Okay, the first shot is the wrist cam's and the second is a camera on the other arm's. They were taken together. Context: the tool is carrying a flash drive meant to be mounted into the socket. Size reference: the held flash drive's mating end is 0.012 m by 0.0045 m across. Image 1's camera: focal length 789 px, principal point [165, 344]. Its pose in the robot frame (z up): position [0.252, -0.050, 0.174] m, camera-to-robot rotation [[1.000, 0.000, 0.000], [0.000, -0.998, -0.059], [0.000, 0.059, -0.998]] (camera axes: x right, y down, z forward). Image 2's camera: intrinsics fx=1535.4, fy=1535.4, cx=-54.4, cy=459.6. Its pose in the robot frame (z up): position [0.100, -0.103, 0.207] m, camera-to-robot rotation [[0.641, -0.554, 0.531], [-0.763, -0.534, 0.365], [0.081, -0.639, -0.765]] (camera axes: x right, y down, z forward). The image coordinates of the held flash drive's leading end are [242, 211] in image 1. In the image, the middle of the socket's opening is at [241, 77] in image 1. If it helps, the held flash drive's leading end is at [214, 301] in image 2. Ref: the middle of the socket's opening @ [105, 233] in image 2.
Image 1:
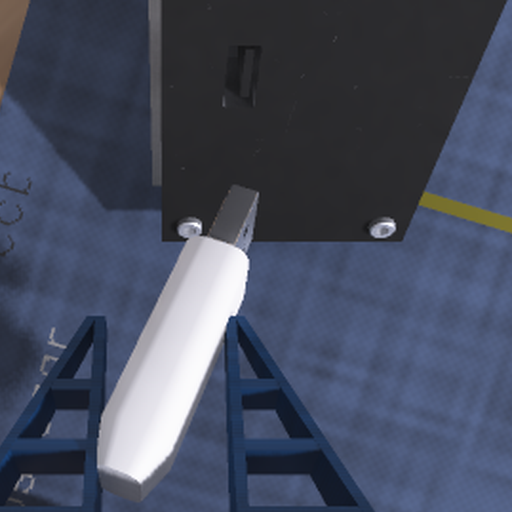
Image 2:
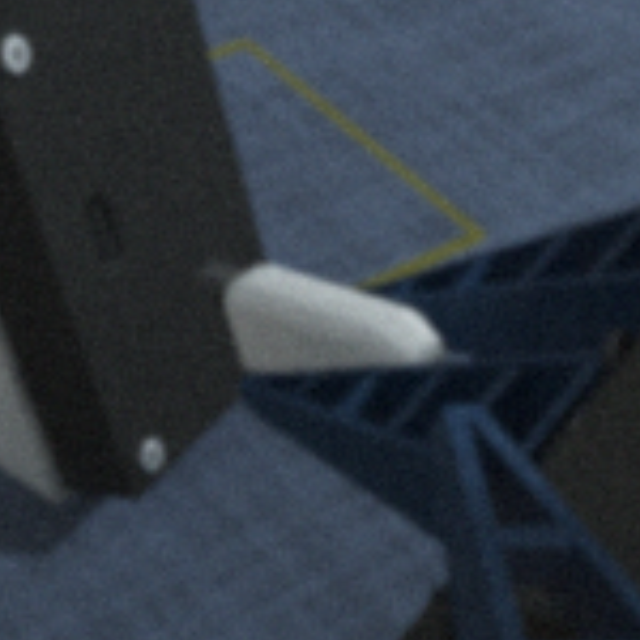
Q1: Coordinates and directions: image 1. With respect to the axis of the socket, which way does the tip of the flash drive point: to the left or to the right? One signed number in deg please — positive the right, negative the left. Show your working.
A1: Tip at [242, 211]
30 mm back along its center line: [173, 364]
If it were straight, that would be at [252, 379]
The difference has a component of 77.8 px to the left
At about 7.03 px/mm, that's 77.8 / 7.03 = 11.1 mm
Its tail end leans asin(11.1 / 30) = 22° that way, so its tip points to the right
So: 22

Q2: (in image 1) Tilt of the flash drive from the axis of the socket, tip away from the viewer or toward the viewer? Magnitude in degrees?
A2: away, 4°

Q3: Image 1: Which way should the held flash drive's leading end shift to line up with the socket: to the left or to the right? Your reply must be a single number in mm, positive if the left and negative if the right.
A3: -1.2

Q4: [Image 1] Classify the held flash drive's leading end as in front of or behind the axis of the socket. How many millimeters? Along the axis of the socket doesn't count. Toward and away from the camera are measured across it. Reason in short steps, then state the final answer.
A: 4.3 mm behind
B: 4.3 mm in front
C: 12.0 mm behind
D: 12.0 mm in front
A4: Image 1: tip at [242, 211], socket at [241, 77]
Image 2: tip at [214, 301], socket at [105, 233]
Let g be the gap along the axis, d the offset away from image 1's camera, and s the offset to the right in image 1
s ≈ -1.2 mm
In image 1 it looks 20.3 mm out along the axis: 0.68 g + 0.74 d + 0.01 s = 20.3
In image 2 it looks 10.4 mm across the axis (down is positive): 0.81 d - 0.58 s = 10.4
Solving: g = 16.8 mm, d = 12.0 mm
So: C
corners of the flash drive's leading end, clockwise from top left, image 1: [232, 182], [259, 190], [252, 239], [226, 231]
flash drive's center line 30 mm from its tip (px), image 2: [334, 346]
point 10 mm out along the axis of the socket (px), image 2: [155, 233]
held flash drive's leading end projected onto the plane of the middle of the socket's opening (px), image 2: [128, 298]
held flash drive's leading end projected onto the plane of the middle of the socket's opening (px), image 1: [237, 132]

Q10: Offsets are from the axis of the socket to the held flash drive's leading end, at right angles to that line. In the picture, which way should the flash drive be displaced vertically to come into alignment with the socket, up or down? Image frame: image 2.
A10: Up
